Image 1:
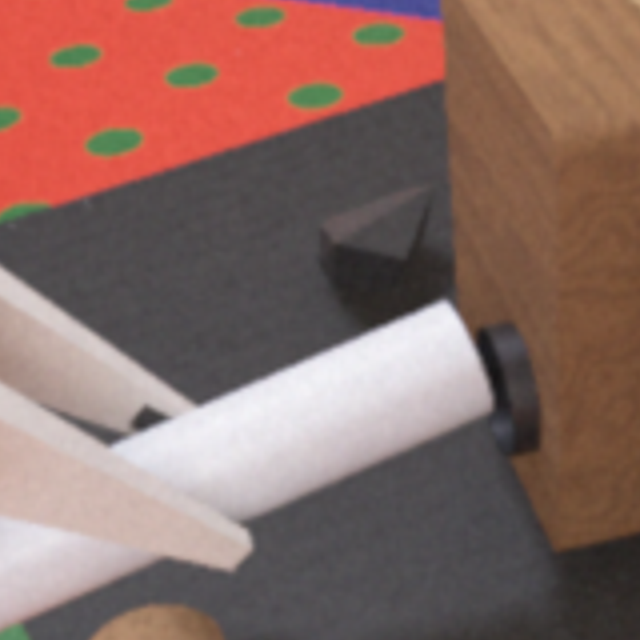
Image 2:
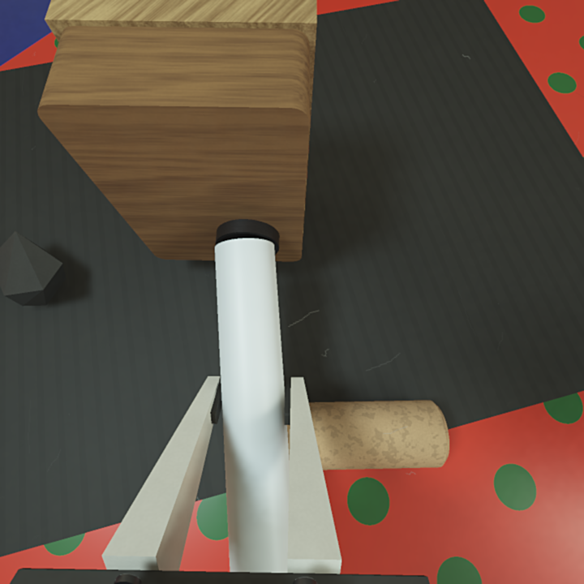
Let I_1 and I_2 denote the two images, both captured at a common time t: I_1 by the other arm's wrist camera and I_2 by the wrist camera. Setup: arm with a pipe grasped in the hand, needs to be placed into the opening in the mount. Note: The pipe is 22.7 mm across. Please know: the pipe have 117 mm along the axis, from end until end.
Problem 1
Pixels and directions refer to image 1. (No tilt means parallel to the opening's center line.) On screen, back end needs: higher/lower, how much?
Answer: Higher, 12°
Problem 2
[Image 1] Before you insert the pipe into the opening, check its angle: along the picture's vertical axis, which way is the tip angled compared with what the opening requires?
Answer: Up
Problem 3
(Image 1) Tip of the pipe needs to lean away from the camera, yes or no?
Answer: Yes
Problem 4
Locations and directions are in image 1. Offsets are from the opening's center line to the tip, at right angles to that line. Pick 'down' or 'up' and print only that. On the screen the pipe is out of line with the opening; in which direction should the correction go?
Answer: down
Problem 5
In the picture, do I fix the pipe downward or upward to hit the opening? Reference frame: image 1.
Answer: Fix it downward in the picture.
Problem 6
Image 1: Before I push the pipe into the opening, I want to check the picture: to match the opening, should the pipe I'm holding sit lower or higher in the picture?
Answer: lower
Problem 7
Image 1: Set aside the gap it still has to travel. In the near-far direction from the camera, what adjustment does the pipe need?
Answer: Move it farther from the camera.
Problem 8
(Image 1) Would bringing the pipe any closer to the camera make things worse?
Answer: Yes
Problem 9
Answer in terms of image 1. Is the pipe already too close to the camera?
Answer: Yes
